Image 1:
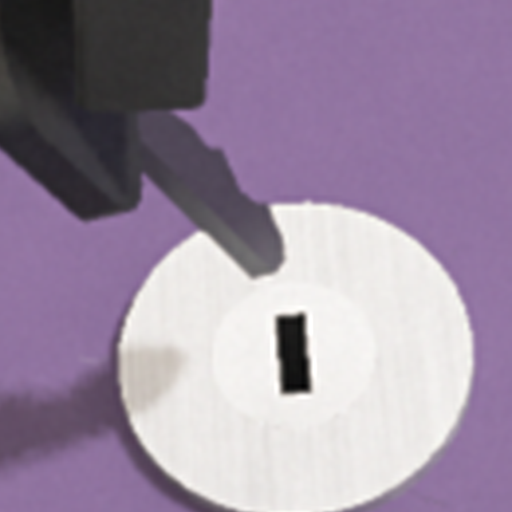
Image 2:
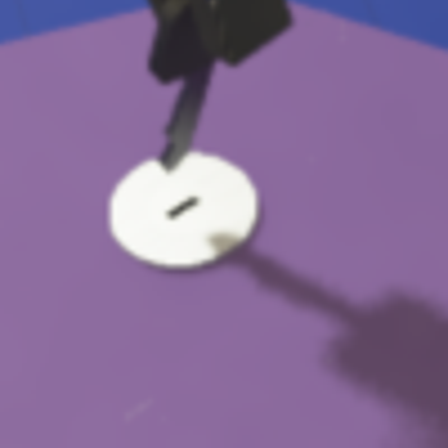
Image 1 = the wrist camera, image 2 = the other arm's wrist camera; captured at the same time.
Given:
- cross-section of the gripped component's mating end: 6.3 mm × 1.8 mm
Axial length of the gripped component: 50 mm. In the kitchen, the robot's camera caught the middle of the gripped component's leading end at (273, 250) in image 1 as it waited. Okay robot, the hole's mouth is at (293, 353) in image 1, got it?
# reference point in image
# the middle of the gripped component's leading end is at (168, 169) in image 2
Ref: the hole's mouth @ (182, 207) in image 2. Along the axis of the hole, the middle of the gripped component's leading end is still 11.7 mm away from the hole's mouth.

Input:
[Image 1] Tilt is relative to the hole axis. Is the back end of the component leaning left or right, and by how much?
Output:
Left, 15°

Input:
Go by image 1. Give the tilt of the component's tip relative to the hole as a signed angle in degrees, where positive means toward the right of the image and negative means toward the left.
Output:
+15°

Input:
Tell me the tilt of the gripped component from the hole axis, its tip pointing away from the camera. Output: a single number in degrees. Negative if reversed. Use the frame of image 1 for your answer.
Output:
7

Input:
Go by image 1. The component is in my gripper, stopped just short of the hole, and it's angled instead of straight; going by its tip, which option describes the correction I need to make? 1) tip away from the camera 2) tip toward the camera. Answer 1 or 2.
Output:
2

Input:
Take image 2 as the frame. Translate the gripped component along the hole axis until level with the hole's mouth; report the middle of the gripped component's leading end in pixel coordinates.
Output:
(174, 212)

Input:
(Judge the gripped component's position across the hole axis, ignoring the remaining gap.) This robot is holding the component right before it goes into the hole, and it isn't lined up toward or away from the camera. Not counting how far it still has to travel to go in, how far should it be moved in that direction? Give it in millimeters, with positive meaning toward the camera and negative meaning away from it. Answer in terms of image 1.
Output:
+1.9 mm

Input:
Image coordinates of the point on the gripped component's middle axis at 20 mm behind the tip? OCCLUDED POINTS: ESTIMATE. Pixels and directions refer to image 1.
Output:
(170, 146)

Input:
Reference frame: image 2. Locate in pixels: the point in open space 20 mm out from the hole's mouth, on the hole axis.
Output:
(172, 131)

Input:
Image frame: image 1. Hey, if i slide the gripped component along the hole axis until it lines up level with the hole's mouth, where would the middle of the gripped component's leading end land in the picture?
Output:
(291, 330)

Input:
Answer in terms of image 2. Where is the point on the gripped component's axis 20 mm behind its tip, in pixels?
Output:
(188, 99)

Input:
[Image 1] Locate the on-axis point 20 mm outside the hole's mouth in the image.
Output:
(261, 213)
